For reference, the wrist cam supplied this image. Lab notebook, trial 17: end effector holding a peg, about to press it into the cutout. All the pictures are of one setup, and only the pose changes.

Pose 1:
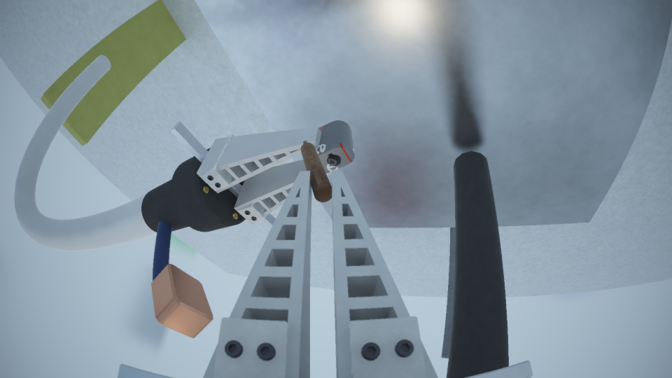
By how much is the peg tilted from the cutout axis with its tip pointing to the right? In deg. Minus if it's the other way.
-10
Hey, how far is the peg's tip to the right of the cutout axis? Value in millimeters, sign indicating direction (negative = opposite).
-15.7

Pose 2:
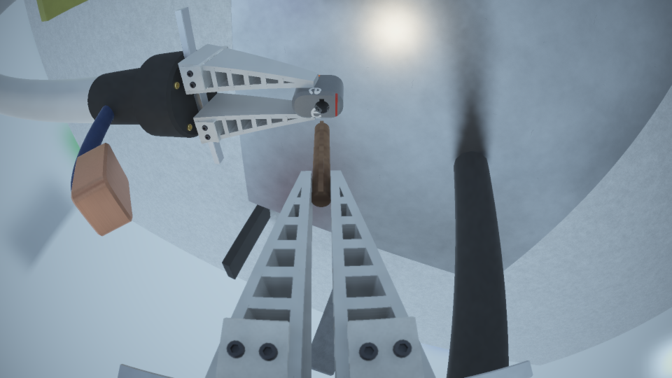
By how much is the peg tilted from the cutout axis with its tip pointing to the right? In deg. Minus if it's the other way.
-3
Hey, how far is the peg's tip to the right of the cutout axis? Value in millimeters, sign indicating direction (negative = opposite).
1.6

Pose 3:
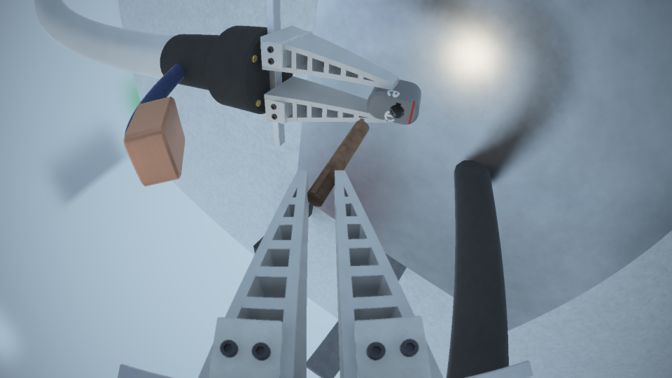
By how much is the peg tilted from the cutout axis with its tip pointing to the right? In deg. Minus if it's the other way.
7
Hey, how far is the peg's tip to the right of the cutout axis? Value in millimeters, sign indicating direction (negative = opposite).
-15.1
